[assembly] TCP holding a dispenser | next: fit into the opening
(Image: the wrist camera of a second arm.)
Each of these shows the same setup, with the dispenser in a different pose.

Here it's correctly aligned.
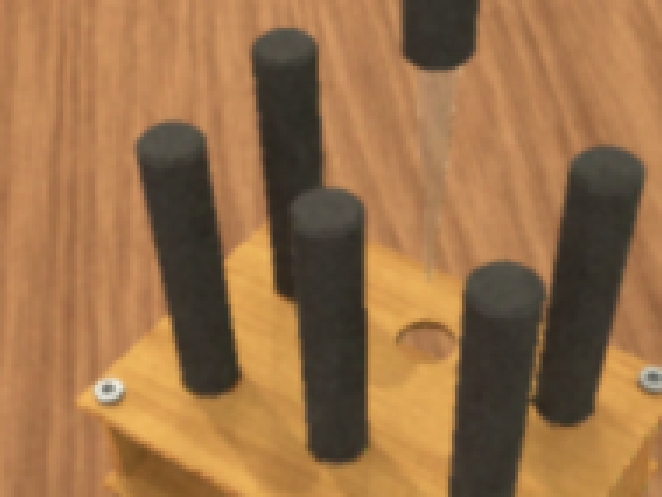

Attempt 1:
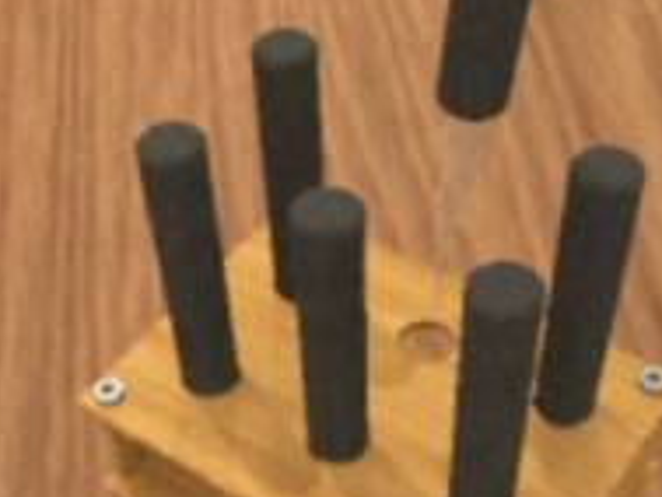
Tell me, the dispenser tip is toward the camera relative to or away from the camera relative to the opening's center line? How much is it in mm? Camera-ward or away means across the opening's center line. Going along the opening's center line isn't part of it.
Toward, 1 mm
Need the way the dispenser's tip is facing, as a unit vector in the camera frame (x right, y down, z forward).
[-0.03, 0.51, 0.86]

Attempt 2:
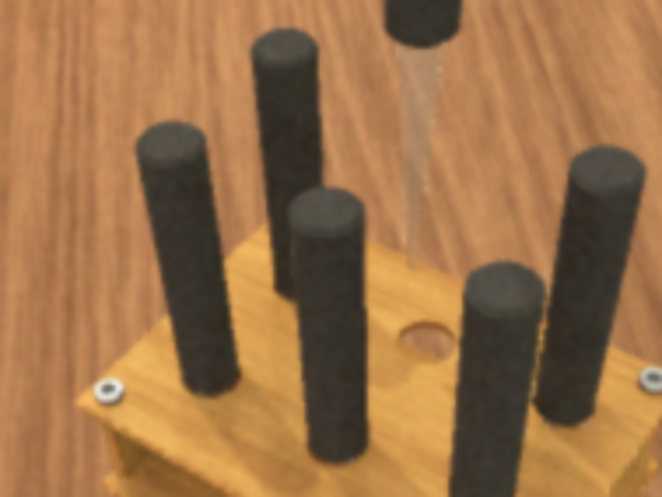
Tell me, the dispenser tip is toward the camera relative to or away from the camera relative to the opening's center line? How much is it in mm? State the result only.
Toward, 3 mm
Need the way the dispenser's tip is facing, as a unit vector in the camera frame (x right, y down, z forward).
[0.04, 0.58, 0.81]

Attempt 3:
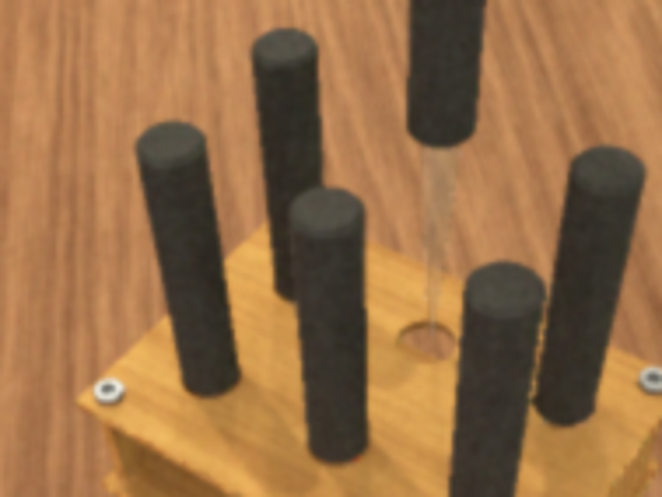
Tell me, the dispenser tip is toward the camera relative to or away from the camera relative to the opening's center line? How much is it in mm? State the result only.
Away, 1 mm
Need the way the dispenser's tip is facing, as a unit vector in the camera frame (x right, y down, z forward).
[0.05, 0.58, 0.81]

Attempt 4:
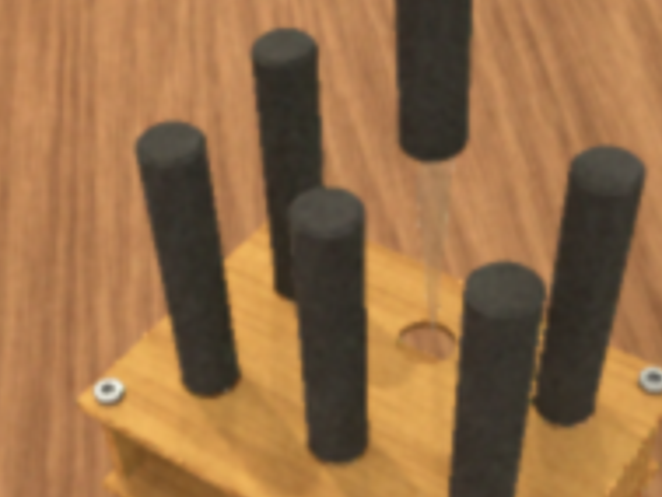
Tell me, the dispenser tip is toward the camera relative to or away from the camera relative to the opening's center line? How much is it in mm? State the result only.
Away, 4 mm
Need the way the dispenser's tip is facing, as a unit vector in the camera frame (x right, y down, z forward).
[0.09, 0.52, 0.85]
